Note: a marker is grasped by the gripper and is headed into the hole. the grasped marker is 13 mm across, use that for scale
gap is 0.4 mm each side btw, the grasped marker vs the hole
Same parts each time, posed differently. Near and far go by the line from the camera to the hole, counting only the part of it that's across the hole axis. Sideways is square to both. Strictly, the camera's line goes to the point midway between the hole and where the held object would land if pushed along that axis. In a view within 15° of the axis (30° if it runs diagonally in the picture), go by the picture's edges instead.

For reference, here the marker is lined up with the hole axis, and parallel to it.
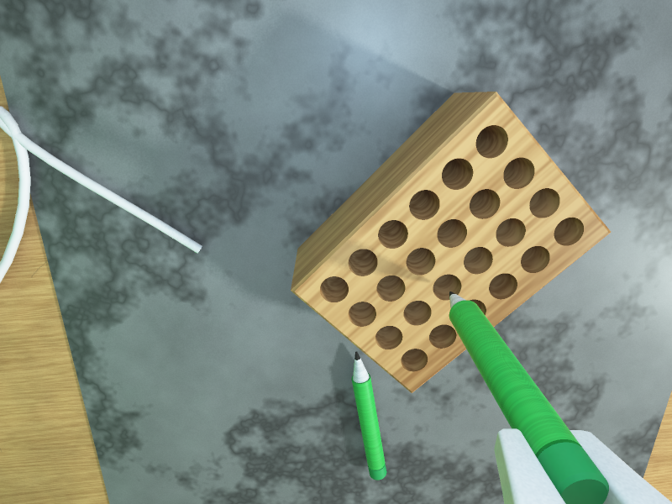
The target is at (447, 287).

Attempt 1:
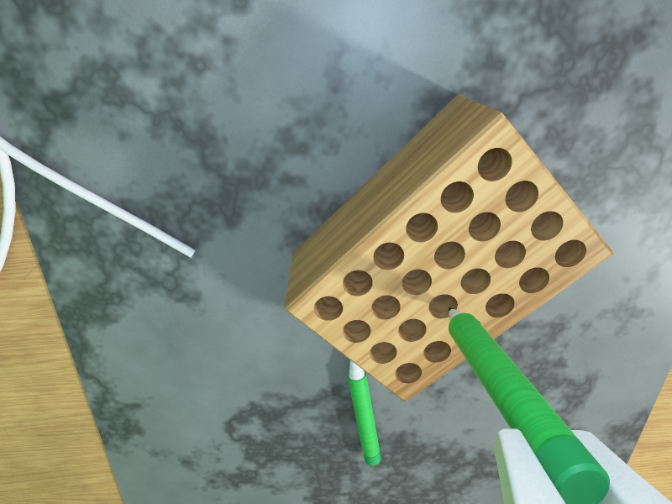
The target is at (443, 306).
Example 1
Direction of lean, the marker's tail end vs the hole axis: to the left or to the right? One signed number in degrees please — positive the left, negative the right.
-5
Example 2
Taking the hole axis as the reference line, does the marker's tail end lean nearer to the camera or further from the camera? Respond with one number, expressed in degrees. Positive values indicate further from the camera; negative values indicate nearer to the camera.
-10
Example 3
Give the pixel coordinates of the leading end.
(449, 308)
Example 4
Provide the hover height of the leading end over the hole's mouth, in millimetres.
0

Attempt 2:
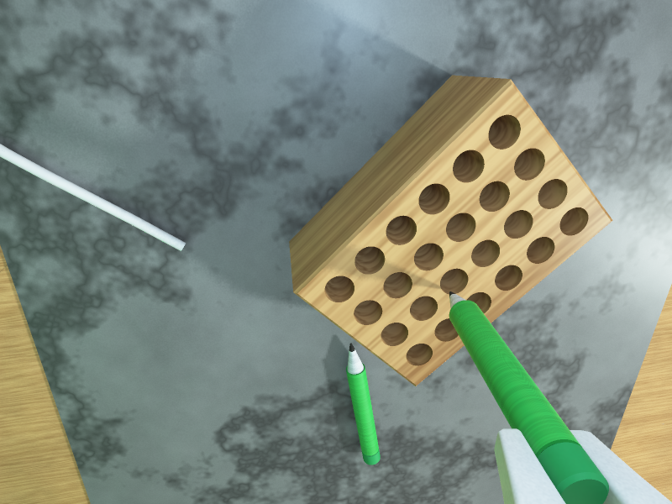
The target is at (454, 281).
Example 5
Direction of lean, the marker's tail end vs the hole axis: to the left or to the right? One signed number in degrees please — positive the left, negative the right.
2
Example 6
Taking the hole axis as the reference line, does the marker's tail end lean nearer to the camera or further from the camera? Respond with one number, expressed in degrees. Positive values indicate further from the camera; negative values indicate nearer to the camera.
-7
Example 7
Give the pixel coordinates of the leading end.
(450, 292)
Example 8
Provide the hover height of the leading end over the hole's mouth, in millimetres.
3

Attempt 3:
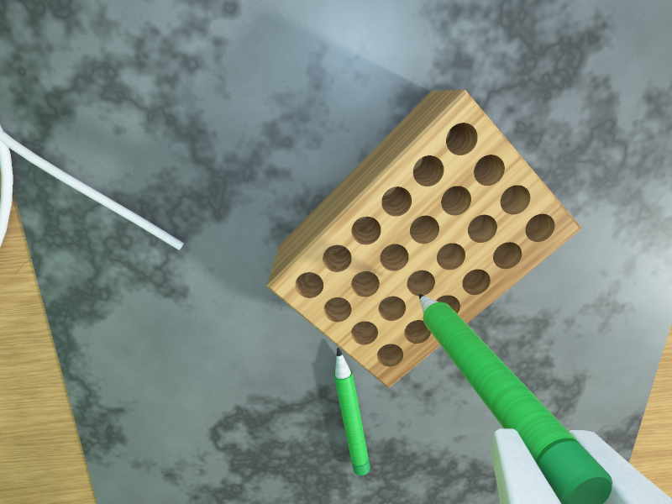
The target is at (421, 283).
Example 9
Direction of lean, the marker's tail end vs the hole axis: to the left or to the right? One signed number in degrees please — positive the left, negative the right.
-8
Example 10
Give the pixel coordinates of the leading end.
(419, 295)
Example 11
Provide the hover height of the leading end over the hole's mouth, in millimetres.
10

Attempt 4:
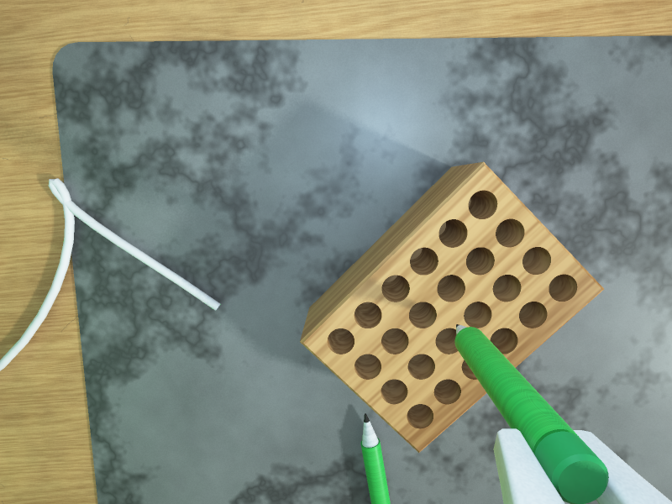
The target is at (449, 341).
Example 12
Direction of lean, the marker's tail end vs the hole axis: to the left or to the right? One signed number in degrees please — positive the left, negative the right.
0
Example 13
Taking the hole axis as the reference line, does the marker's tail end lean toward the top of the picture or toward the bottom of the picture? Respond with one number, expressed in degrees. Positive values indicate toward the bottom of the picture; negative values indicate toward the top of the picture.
0
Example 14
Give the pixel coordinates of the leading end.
(457, 325)
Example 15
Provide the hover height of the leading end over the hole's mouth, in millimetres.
8

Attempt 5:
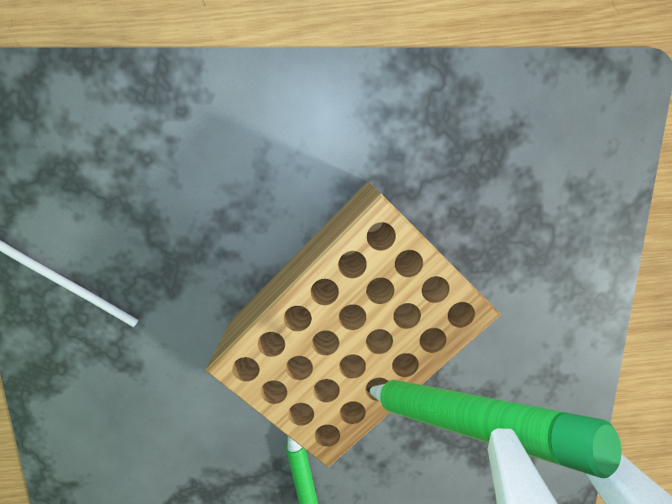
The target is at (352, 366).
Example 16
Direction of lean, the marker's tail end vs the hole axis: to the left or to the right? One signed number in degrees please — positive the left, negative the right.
-29
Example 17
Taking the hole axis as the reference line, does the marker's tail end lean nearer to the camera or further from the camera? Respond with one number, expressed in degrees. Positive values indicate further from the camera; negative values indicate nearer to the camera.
-20
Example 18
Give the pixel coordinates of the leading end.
(367, 389)
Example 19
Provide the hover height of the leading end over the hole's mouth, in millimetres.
24

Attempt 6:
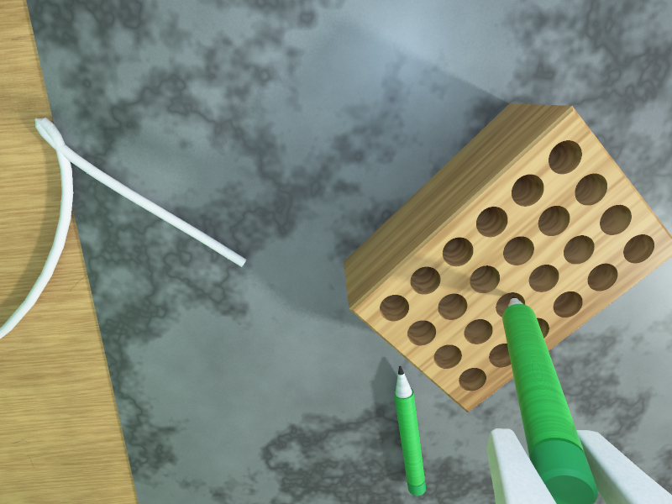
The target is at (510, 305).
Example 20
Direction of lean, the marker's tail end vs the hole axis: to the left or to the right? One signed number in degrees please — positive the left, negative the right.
12
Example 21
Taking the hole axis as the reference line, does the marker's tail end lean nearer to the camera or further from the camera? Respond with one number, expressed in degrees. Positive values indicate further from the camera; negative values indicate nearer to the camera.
-12
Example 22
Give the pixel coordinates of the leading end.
(513, 297)
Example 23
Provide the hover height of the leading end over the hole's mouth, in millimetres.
0

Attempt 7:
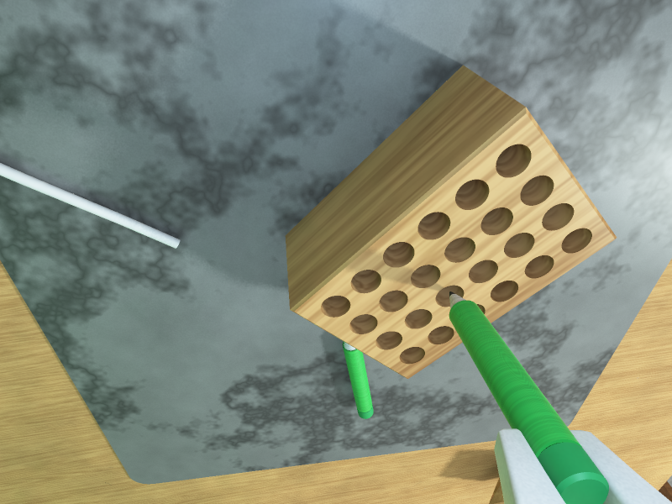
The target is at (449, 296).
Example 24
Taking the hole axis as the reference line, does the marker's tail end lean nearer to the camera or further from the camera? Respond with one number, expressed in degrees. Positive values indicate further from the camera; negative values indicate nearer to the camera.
-18
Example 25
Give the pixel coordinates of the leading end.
(450, 292)
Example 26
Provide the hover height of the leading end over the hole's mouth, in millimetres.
0
